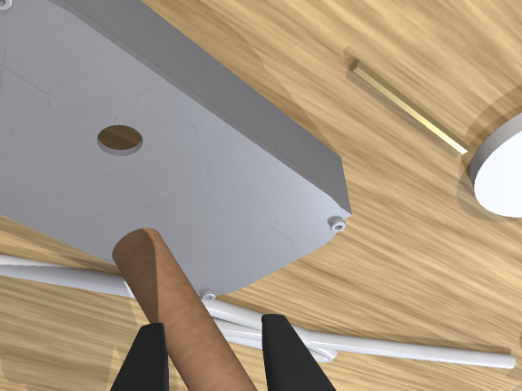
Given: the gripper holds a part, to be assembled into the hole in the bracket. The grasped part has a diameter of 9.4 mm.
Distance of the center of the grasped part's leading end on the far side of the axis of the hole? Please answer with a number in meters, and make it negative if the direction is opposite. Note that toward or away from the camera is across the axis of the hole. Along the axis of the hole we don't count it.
-0.014
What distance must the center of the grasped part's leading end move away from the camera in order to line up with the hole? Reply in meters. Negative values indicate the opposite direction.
0.014
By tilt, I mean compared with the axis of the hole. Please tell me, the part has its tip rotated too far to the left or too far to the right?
Too far to the left.
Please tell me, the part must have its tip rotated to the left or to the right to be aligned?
To the right.
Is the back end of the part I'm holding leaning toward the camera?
Yes.
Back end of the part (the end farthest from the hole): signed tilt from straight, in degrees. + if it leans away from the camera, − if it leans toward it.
-5°
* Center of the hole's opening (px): [120, 141]
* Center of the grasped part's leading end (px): [136, 247]
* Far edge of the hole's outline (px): [120, 156]
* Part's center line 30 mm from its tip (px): [216, 380]
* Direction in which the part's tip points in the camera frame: [-0.49, -0.77, 0.42]
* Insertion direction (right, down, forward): [-0.09, -0.89, 0.45]
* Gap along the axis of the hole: 0.037 m
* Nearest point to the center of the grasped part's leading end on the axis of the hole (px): [122, 287]
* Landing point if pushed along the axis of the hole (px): [132, 93]
